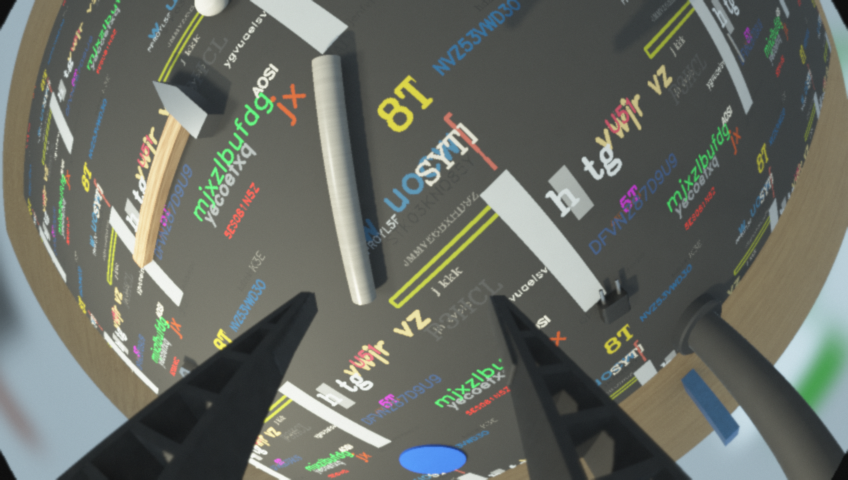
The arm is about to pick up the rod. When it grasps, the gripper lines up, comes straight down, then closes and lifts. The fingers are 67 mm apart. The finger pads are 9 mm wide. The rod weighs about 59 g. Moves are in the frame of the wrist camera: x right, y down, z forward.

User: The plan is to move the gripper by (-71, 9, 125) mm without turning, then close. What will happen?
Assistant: A finger hits the rod on the way in.
